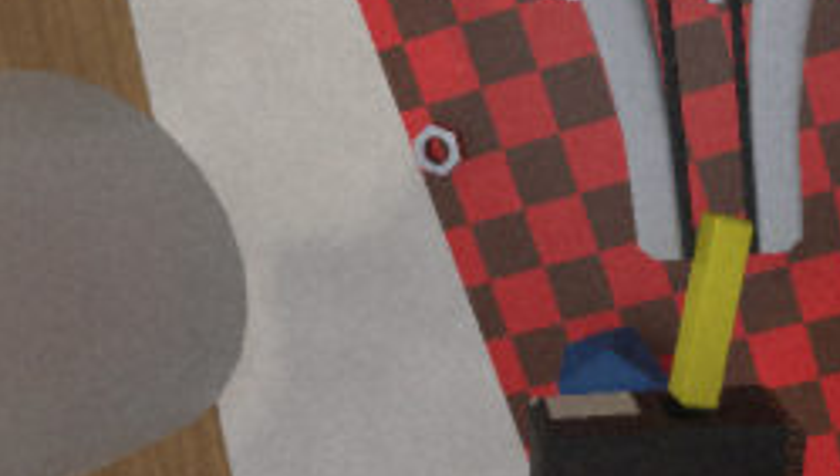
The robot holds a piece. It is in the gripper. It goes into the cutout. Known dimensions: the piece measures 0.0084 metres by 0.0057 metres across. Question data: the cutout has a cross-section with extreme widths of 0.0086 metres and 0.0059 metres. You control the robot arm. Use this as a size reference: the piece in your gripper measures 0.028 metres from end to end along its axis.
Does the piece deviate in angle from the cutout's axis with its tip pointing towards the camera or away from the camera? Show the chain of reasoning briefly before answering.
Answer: If it were straight, the piece would be seen about 67° from end-on
It's seen about 78° from end-on
Its tail end leans 78 - 67 = 11° away from the camera, so its tip points towards the camera
Final answer: towards
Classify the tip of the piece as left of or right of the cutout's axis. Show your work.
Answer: Tip at (691, 401), cutout at (682, 407)
Gap along the axis ≈ 1.1 mm
Pushed straight in, it lands at (691, 408)
Its miss has a component of 8.8 px right
Scale that way ≈ 6.65 px/mm
Offset = 8.8 / 6.65 = 1.3 mm
Final answer: right
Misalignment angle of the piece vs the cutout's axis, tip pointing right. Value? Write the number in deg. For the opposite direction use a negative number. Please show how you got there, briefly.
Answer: Tip at (691, 401)
20 mm back along its center line: (717, 269)
If it were straight, that would be at (696, 272)
The difference has a component of 21.3 px right
At about 6.92 px/mm, that's 21.3 / 6.92 = 3.1 mm
Its tail end leans asin(3.1 / 20) = 9° that way, so its tip points left
Final answer: -9
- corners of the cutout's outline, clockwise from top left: (657, 397), (695, 395), (708, 417), (669, 420)
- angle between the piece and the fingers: 25°
